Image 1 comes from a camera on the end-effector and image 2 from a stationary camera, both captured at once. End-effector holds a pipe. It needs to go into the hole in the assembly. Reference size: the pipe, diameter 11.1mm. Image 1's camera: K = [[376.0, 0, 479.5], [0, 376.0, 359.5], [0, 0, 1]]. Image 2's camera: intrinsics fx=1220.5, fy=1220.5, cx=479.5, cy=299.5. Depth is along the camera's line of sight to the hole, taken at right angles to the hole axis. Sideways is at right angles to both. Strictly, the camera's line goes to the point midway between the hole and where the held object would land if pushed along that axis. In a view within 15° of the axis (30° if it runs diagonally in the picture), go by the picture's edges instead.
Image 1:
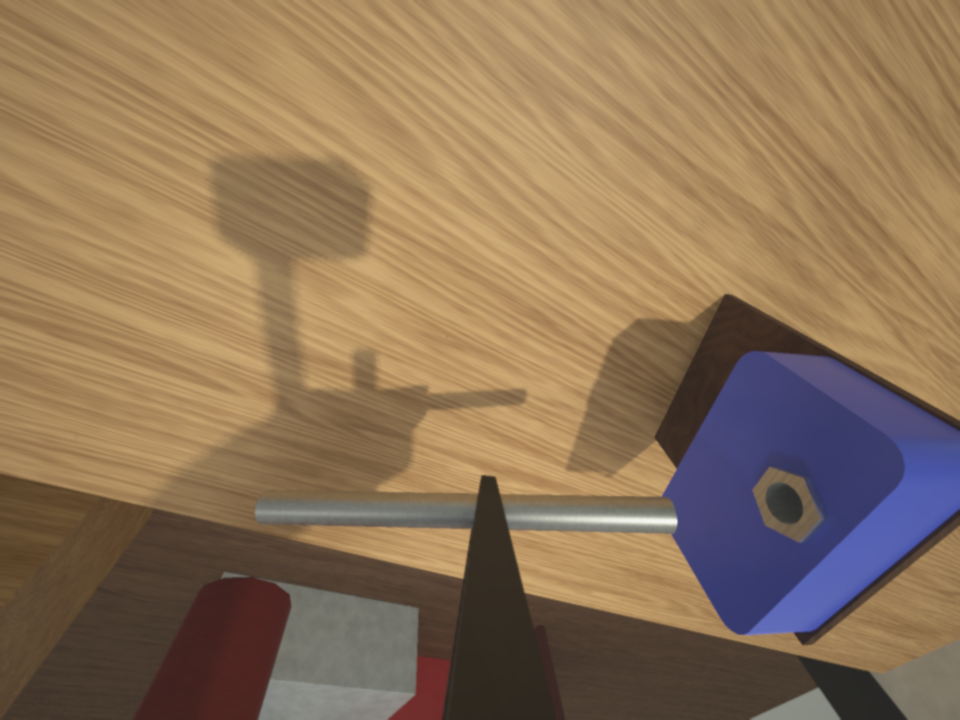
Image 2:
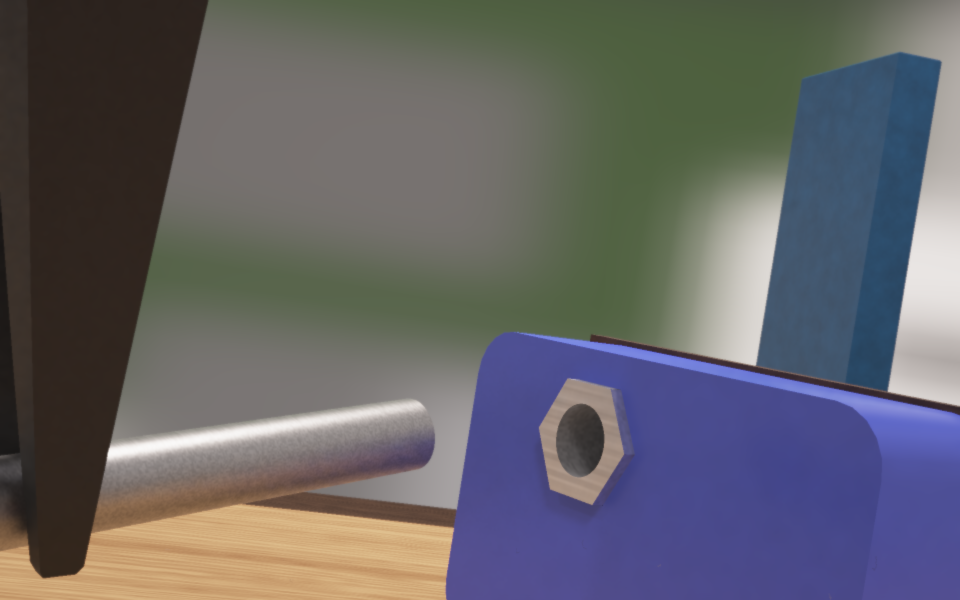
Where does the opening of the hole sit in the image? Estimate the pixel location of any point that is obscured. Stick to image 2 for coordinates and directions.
(579, 440)
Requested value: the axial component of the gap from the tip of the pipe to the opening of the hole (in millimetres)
39.8 mm
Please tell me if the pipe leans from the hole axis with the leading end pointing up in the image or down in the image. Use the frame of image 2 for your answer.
Up
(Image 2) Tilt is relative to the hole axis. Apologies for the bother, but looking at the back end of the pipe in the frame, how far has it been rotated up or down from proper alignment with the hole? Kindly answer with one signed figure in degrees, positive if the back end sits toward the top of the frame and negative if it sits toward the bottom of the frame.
-10°
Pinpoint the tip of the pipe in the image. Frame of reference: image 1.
(668, 515)
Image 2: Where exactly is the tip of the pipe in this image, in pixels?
(410, 434)
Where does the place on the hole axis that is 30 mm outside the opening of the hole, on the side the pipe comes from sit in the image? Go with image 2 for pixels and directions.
(441, 431)
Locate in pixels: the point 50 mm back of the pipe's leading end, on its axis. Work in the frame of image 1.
(514, 511)
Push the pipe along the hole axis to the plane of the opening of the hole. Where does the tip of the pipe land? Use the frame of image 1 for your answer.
(774, 514)
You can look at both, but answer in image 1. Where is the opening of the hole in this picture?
(783, 502)
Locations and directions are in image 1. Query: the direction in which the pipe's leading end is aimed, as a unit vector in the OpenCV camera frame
[1.00, 0.00, -0.05]
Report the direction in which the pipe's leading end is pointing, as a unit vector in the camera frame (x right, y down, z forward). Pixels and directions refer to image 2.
[0.71, -0.05, 0.70]
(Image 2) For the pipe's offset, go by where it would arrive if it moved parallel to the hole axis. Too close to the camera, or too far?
Too close.
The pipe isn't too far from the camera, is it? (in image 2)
No, it isn't.
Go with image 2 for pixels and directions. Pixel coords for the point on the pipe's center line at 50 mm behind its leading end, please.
(115, 483)
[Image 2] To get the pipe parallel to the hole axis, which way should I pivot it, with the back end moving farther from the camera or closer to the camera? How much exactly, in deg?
Farther, 8°
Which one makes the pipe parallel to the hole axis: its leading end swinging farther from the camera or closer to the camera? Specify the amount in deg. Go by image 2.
Closer, 8°
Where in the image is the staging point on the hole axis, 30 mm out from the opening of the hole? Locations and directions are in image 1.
(703, 502)
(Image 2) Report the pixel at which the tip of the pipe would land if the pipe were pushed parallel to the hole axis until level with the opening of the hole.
(601, 445)
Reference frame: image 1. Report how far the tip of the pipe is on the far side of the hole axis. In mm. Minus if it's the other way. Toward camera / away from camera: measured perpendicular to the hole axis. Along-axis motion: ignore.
4.5
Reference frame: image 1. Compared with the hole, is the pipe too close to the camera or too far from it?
Too far
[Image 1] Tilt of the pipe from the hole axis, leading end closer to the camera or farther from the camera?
Closer
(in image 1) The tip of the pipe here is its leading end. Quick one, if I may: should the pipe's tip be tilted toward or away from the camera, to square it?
Away
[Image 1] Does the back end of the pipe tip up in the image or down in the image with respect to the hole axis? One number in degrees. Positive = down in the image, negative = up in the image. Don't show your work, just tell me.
-1
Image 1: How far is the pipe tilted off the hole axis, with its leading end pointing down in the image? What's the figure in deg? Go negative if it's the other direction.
1
